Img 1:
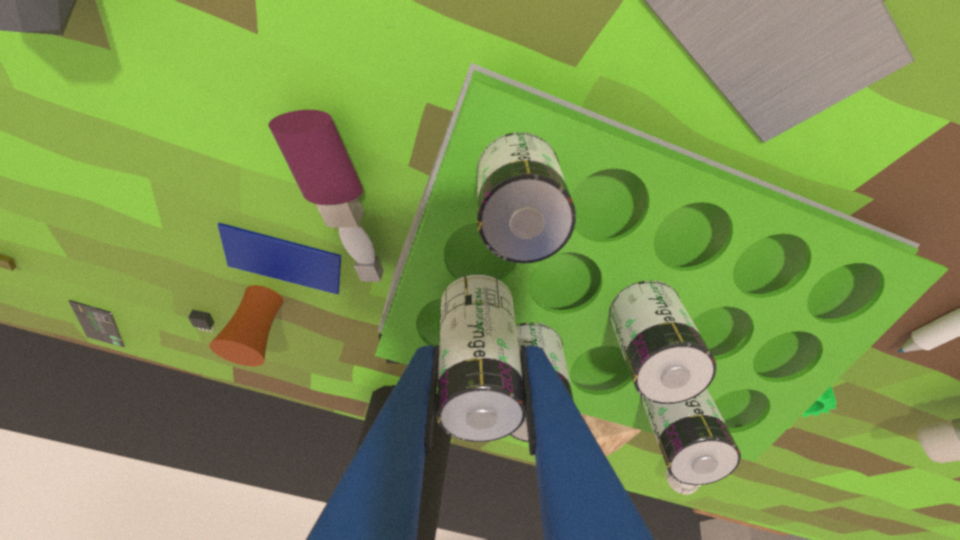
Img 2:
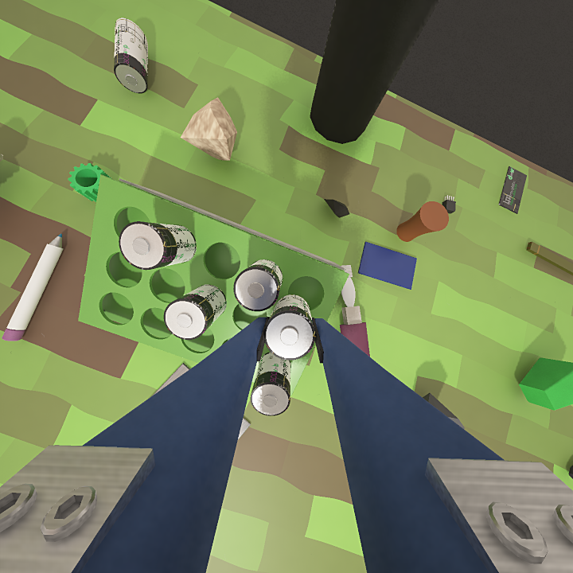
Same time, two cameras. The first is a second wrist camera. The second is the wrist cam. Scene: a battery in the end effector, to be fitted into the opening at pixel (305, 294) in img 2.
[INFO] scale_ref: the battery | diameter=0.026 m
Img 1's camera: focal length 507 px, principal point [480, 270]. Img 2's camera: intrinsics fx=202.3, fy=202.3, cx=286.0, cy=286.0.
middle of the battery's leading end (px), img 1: [476, 301]
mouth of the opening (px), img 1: [451, 325]
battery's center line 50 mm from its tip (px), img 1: [481, 417]
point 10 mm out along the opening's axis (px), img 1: [449, 342]
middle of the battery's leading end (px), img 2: [292, 311]
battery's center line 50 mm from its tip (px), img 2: [289, 335]
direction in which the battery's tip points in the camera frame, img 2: [0.06, -0.12, 0.99]
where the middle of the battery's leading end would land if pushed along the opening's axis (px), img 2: [292, 310]
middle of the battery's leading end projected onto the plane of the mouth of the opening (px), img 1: [477, 297]
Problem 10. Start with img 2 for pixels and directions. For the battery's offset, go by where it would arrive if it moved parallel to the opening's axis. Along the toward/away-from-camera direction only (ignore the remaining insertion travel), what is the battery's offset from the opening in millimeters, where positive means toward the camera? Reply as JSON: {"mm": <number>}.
{"mm": -11.7}
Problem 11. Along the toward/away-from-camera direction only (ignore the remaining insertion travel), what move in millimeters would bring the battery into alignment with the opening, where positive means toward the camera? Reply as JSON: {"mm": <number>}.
{"mm": 11.7}
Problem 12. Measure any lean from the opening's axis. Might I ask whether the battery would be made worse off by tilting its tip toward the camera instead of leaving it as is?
No
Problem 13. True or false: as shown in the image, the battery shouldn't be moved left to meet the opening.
True
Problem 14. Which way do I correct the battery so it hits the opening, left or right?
right
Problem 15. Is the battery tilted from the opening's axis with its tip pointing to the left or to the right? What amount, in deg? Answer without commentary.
right, 1°
